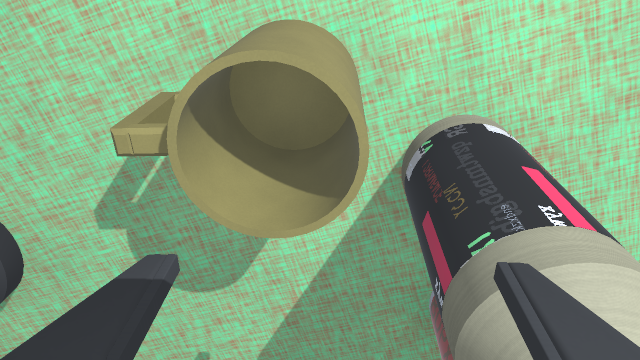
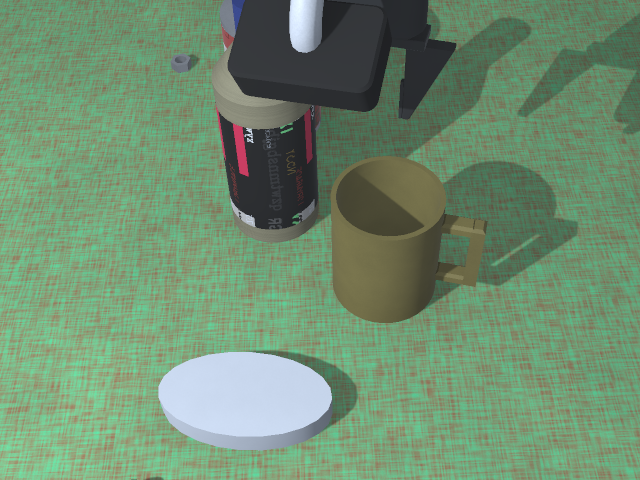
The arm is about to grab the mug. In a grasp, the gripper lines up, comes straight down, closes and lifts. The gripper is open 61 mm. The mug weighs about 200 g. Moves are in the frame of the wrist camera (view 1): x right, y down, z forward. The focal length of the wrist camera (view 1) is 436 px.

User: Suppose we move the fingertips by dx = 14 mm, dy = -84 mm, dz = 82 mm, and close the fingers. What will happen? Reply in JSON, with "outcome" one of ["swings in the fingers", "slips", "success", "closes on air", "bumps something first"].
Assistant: {"outcome": "closes on air"}

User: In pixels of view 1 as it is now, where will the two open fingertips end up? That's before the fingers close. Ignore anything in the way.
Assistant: (285, 1) and (446, 2)
